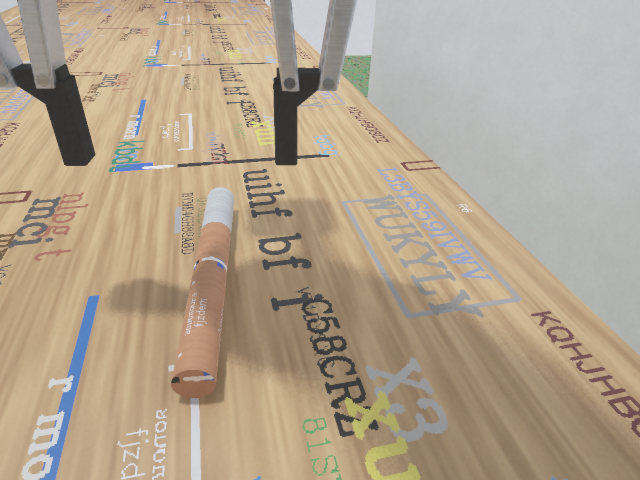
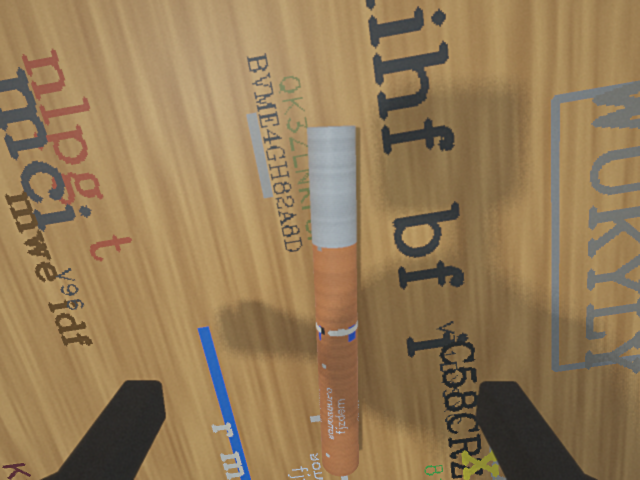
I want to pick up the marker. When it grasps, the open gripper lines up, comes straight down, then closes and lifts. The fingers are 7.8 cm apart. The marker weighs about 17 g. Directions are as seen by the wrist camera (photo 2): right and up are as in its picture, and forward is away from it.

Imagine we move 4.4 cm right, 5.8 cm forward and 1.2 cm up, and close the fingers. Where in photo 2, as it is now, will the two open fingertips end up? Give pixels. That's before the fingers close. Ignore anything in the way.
(333, 311) and (531, 312)

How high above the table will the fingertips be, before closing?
0.4 cm

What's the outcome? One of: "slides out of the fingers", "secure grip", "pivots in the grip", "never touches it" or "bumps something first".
bumps something first
